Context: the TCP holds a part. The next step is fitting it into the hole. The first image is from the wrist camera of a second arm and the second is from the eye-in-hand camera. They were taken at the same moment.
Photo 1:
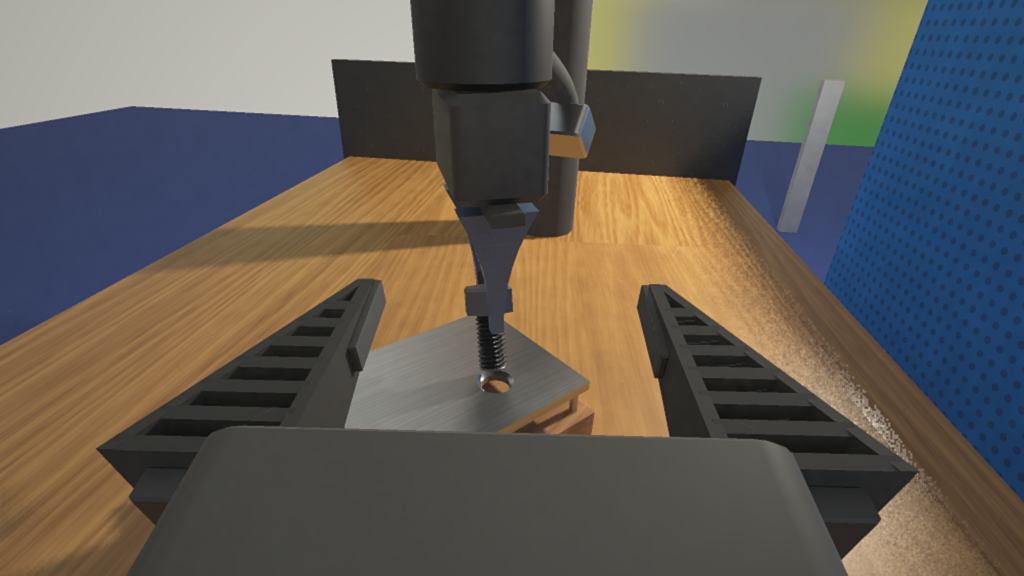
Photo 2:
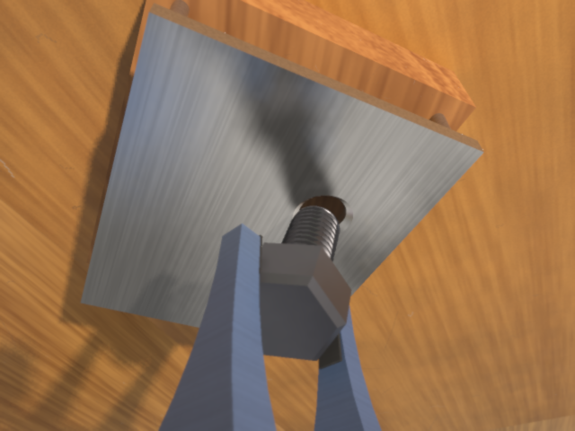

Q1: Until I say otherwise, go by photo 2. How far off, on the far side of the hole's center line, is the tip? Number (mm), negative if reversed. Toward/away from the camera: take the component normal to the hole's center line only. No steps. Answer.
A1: -2.9
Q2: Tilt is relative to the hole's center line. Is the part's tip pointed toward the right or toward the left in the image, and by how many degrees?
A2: Toward the right, 12°
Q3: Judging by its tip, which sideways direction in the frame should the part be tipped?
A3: Left
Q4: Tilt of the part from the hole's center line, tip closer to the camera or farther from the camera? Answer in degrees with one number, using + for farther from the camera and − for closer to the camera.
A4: 18
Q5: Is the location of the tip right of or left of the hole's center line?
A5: left
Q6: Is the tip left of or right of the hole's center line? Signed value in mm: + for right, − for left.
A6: -2.7
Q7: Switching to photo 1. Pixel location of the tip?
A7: [493, 367]
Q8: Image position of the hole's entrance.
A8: [495, 381]
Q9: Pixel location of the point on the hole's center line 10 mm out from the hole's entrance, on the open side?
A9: [495, 366]
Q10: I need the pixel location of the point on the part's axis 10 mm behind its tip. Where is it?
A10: [491, 350]
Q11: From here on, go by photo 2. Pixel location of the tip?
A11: [315, 227]
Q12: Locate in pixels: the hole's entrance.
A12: [322, 217]
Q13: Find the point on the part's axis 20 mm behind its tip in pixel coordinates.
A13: [303, 261]
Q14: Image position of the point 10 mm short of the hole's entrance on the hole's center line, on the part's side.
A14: [325, 240]
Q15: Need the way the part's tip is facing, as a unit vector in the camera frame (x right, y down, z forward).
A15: [0.22, -0.46, 0.86]
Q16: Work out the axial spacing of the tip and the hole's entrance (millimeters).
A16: 6.6
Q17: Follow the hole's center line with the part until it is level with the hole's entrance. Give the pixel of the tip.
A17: [313, 212]
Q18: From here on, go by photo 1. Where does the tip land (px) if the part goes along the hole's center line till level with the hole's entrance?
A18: [493, 377]
